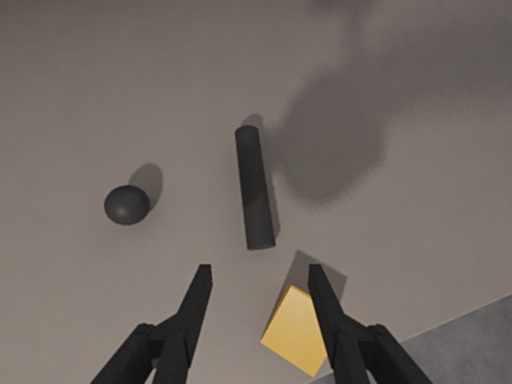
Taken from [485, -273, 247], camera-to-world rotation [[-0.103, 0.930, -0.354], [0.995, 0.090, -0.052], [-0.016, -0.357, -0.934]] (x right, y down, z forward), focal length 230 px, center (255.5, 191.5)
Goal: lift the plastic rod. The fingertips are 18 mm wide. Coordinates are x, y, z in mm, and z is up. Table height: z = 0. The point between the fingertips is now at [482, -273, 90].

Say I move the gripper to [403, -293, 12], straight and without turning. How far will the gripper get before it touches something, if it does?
All the way

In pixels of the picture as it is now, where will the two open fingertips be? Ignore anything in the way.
[220, 197] and [277, 197]

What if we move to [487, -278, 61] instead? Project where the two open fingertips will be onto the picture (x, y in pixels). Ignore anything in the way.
[211, 281] and [293, 281]

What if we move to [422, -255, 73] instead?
[251, 199] and [328, 199]

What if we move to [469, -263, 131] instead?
[219, 247] and [344, 247]

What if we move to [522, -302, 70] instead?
[165, 333] and [257, 334]

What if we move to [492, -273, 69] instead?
[215, 290] and [302, 290]

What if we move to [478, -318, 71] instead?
[158, 263] and [241, 263]

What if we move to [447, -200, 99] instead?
[329, 230] and [426, 230]
